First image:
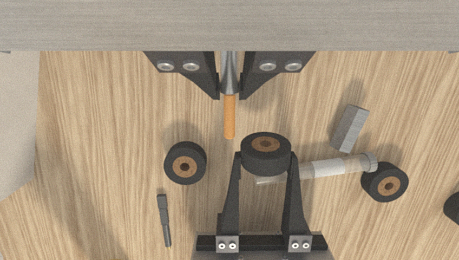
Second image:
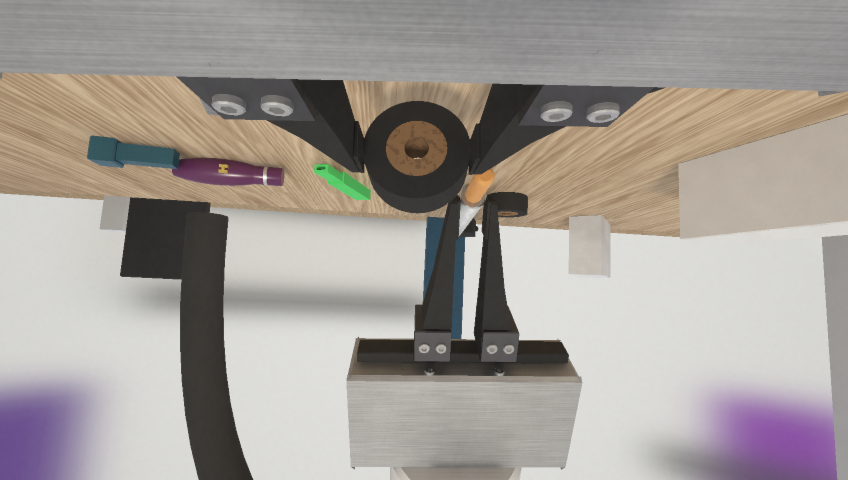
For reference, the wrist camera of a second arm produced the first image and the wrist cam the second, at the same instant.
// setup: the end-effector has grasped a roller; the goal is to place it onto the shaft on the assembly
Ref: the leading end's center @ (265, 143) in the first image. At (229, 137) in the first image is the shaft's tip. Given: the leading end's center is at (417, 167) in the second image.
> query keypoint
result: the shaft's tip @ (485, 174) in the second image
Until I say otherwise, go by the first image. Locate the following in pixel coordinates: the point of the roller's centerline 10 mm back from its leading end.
(265, 155)
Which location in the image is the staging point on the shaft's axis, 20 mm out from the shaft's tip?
(229, 163)
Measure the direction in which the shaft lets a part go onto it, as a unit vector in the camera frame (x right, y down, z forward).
[0.00, -0.93, -0.36]
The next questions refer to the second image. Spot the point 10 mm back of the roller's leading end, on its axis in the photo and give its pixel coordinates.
(417, 154)
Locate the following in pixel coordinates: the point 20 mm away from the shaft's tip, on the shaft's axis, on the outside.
(496, 156)
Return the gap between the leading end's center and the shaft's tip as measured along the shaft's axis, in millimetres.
4.7
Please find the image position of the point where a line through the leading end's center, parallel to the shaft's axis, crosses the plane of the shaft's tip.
(417, 171)
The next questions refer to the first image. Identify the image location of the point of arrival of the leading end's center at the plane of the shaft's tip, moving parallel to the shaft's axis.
(265, 137)
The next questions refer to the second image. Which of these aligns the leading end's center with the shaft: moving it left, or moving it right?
Right
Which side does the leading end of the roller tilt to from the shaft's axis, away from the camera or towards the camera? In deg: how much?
7 deg towards
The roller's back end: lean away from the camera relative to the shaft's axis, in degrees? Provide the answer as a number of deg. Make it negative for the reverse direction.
7
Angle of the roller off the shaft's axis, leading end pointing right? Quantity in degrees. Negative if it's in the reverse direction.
5
